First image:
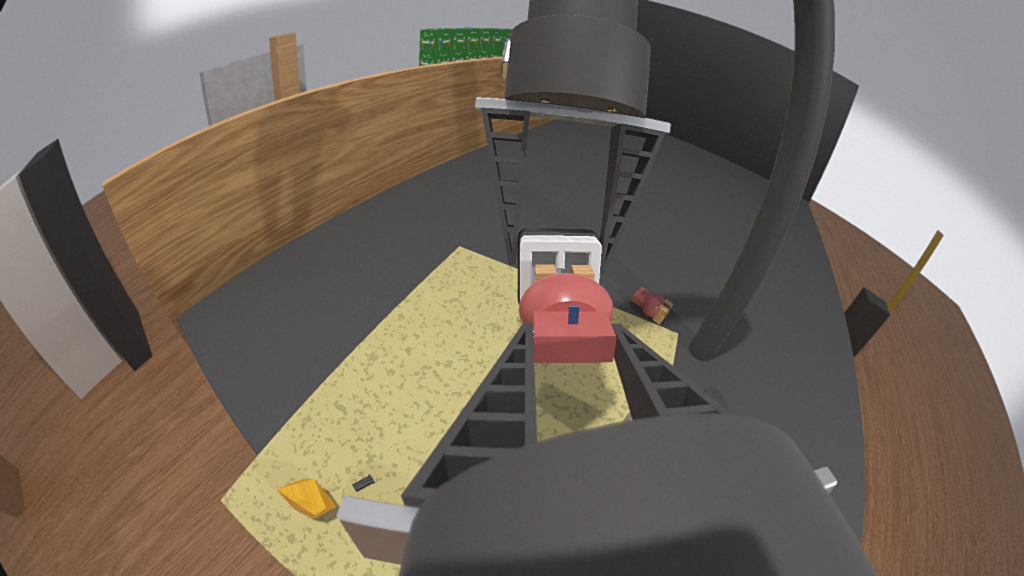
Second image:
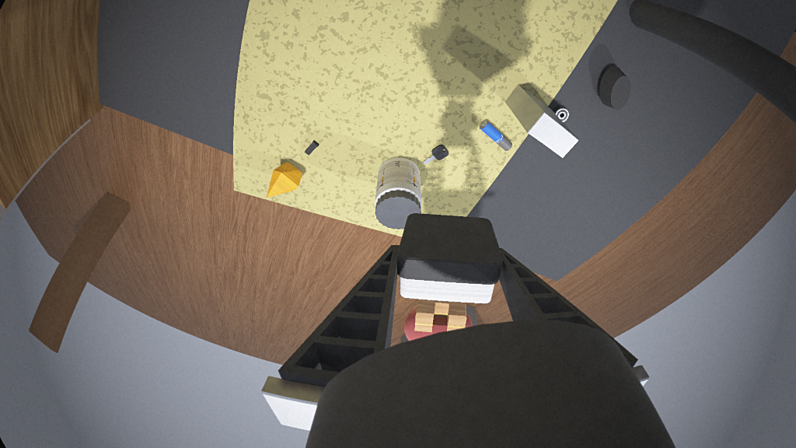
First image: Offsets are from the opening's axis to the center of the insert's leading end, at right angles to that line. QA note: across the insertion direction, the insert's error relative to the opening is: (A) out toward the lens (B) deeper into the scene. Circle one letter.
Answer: A
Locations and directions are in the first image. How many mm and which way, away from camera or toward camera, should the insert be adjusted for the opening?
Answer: 1 mm away from the camera.
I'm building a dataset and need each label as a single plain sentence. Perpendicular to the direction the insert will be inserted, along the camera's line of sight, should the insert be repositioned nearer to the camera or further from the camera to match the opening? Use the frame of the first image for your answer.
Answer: It should be repositioned further from the camera.
